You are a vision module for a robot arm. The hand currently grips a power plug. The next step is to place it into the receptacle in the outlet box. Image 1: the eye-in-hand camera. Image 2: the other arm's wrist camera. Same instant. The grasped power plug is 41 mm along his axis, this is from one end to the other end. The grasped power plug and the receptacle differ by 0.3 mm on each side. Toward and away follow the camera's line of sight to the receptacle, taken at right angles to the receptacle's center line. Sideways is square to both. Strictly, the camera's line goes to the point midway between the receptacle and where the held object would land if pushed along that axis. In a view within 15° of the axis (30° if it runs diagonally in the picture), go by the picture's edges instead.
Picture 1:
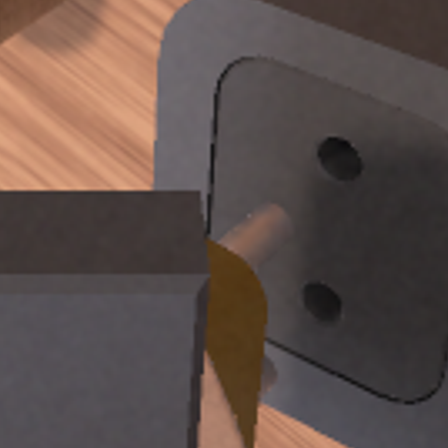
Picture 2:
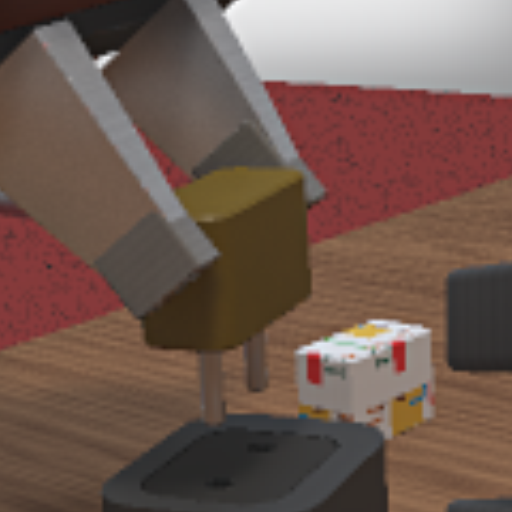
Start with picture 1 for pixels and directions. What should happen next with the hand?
It's lined up and straight, so push it straight in.
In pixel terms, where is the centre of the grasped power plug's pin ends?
(269, 295)
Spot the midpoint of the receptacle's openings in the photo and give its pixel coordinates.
(328, 235)
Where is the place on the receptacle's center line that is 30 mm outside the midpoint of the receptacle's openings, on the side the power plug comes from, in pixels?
(163, 400)
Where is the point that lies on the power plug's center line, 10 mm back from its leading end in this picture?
(212, 351)
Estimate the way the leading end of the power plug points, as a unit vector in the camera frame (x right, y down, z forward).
[0.62, -0.45, 0.65]
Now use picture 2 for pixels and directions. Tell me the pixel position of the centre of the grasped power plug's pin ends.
(236, 405)
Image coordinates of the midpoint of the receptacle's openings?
(241, 465)
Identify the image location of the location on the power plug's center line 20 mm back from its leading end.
(229, 302)
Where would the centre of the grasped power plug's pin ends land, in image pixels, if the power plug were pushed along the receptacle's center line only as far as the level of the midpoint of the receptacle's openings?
(241, 464)
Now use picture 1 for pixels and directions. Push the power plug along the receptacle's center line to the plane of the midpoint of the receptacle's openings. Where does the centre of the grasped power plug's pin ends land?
(329, 235)
